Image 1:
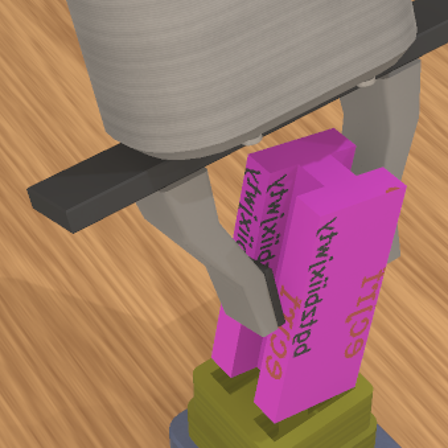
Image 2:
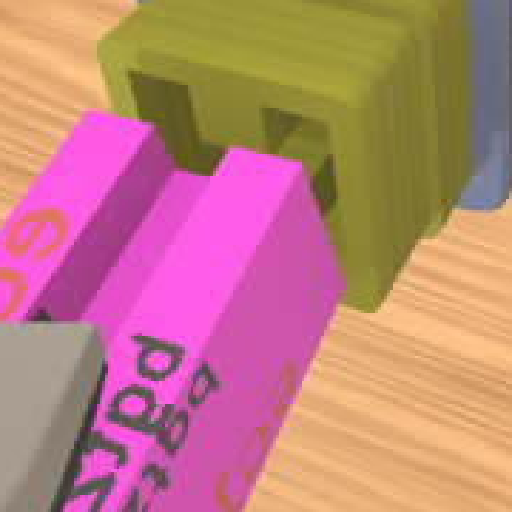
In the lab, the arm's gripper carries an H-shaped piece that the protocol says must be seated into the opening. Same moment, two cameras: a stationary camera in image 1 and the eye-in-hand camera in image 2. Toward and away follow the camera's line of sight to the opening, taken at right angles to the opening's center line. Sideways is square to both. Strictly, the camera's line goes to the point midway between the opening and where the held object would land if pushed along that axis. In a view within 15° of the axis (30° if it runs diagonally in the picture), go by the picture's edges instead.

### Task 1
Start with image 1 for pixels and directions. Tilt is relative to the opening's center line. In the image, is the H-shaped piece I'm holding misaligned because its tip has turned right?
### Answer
No

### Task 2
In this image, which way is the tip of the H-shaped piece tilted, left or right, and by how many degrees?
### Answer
Left, 8 degrees

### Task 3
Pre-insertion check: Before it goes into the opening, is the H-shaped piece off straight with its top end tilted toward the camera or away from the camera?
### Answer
Its top end is tilted 10° away from the camera.

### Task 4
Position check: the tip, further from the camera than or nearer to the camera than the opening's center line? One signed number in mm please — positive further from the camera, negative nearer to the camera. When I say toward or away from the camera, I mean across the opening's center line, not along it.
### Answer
0

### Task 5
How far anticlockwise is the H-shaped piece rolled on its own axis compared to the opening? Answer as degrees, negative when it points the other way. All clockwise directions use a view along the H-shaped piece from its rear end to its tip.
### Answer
-1
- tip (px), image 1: (283, 372)
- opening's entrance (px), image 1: (282, 380)
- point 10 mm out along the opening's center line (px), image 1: (283, 357)
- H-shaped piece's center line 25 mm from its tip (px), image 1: (298, 302)
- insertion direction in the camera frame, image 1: [-0.01, 0.74, 0.67]
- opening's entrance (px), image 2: (241, 181)
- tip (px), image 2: (223, 201)
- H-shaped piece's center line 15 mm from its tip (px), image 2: (159, 311)
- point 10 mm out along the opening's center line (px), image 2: (194, 237)
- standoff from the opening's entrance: 4 mm
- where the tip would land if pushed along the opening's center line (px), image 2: (240, 181)
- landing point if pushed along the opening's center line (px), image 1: (282, 380)

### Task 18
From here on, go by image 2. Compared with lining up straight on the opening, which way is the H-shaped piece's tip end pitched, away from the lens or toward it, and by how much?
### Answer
Toward the lens, 9°

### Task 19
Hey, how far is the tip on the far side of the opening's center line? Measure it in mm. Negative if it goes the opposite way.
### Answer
0
